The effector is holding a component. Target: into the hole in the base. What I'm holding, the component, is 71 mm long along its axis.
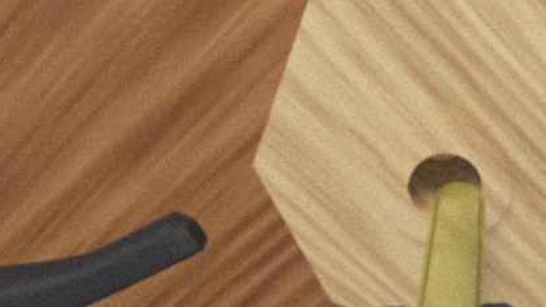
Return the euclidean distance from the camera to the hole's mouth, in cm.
15.4 cm
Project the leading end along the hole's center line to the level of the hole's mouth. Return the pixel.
(457, 189)
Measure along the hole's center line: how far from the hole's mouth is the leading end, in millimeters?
7.1 mm
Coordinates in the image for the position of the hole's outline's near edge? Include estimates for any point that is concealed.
(442, 153)
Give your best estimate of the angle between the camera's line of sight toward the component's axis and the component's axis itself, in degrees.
29°
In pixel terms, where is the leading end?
(459, 205)
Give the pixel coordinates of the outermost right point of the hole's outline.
(481, 184)
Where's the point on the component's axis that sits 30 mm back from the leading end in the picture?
(450, 291)
